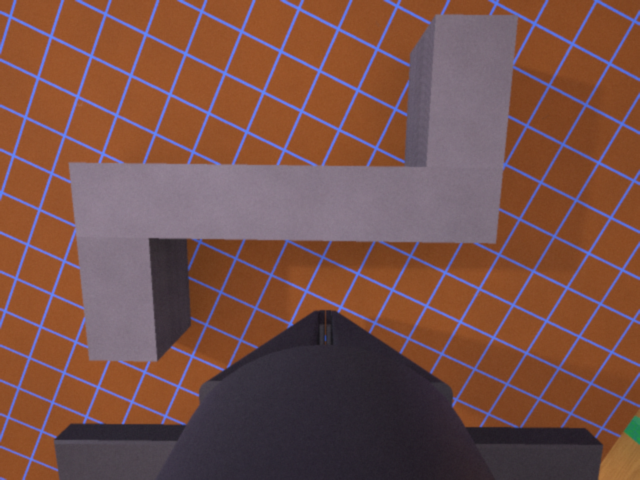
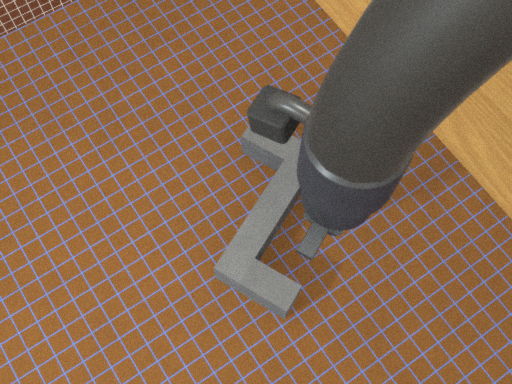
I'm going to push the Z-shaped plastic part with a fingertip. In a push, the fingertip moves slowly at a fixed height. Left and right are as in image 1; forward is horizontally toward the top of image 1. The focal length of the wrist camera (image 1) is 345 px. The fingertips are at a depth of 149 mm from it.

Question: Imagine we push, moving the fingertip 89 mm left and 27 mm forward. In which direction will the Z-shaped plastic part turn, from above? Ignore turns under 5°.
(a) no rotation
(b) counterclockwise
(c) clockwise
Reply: c

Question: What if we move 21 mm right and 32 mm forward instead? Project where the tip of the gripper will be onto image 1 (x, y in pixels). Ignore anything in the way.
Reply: (376, 251)

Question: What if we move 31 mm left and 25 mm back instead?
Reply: (255, 376)

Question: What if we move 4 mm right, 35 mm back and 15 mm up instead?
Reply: (334, 422)

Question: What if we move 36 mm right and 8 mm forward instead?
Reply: (409, 306)

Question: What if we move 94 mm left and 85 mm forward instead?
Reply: (88, 118)
